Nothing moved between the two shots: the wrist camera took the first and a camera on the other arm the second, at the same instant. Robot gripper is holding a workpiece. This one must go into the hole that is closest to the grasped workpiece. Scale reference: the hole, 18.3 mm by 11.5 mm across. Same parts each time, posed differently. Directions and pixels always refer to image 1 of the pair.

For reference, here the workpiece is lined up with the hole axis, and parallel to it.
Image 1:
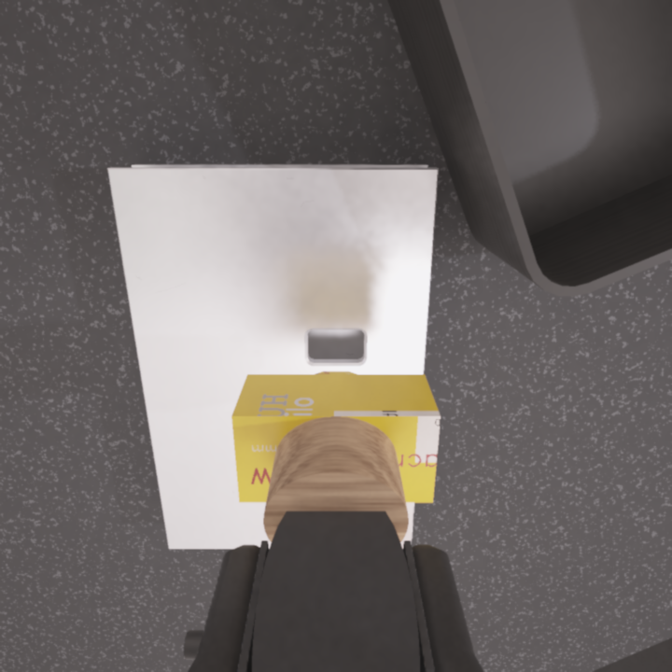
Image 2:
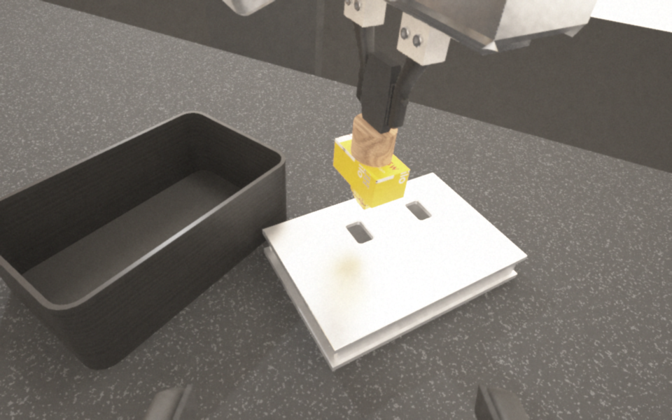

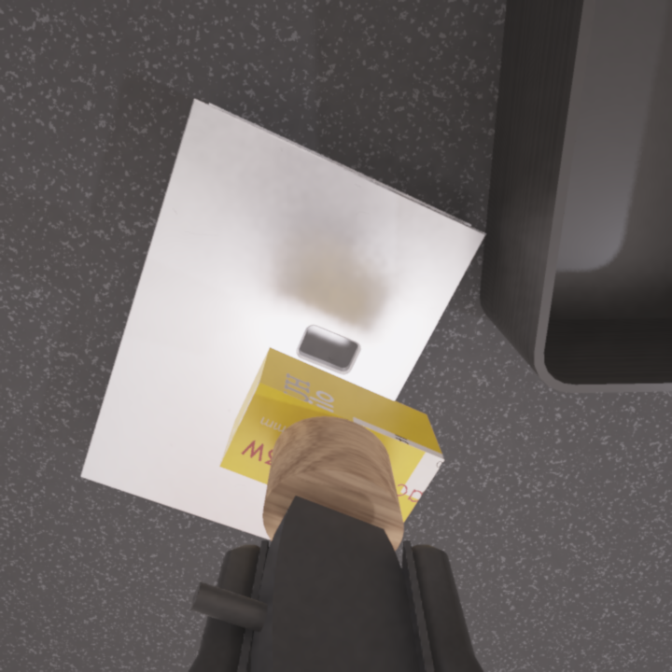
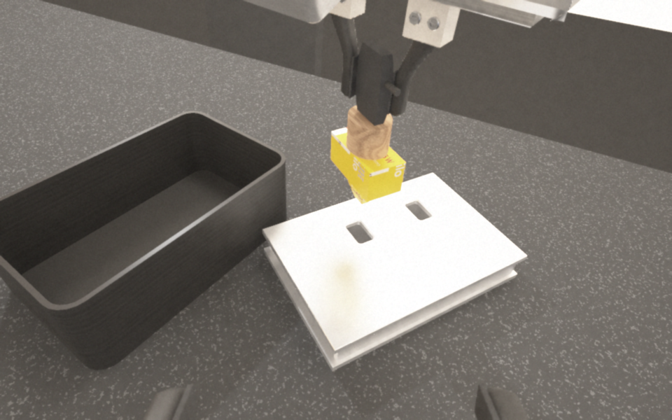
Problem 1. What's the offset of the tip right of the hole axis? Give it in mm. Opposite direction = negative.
0.8

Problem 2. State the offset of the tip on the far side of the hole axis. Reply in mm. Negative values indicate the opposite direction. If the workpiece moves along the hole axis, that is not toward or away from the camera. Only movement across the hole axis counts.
-1.8

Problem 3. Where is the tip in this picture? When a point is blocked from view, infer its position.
(330,384)

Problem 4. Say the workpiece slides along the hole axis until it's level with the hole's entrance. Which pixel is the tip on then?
(331,345)

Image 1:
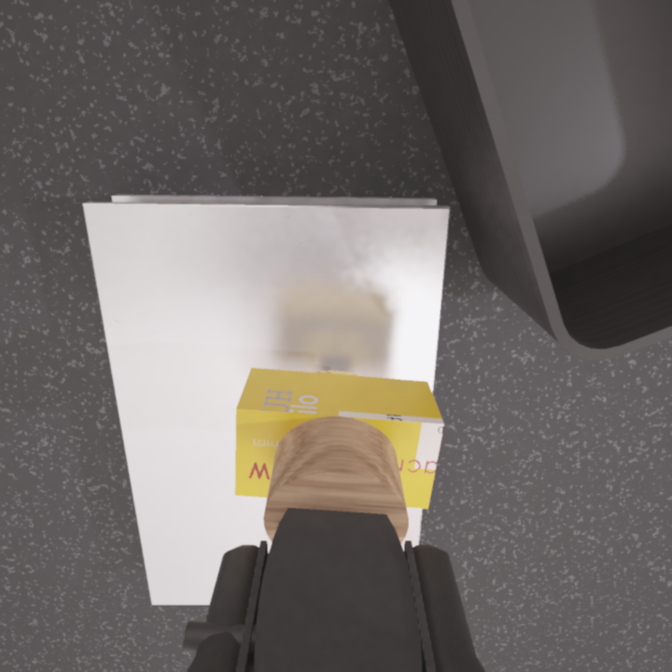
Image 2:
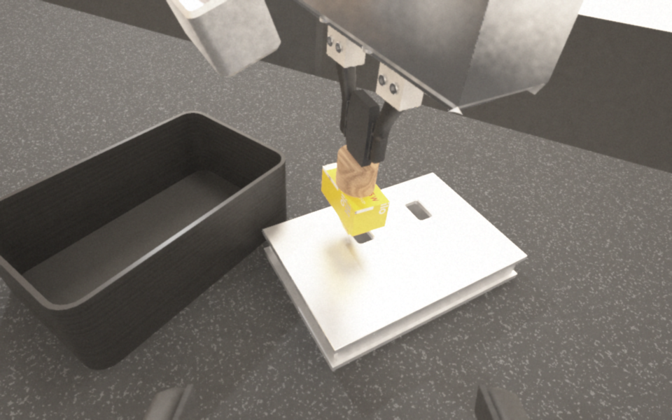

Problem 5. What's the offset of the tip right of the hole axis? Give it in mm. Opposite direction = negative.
0.4

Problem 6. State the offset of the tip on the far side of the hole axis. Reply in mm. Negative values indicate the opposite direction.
-8.1

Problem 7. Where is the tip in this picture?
(336,380)

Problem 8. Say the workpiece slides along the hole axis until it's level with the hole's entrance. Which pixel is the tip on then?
(336,371)

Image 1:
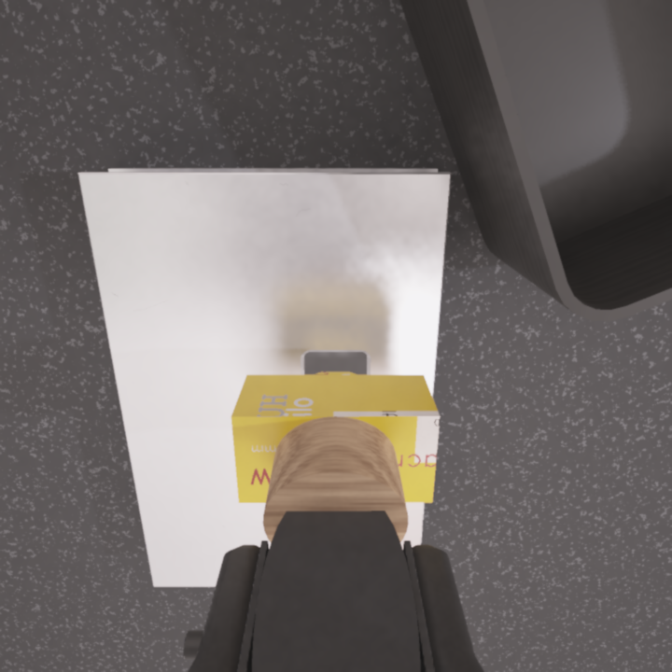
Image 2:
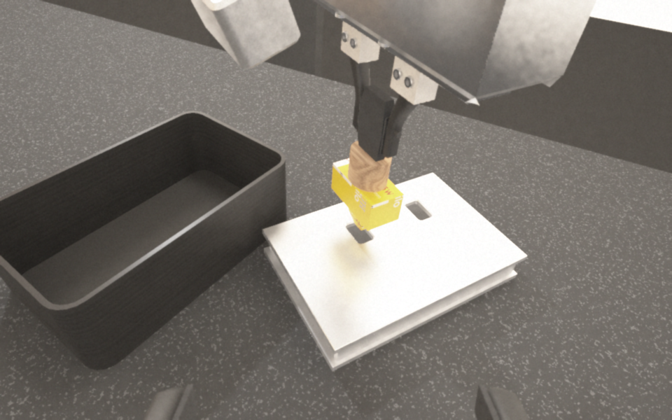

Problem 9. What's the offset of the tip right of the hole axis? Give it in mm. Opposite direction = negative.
-0.1

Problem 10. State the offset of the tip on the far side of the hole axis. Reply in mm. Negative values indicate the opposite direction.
0.0

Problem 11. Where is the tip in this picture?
(335,380)

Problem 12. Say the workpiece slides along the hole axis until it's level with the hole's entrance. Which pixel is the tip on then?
(335,371)
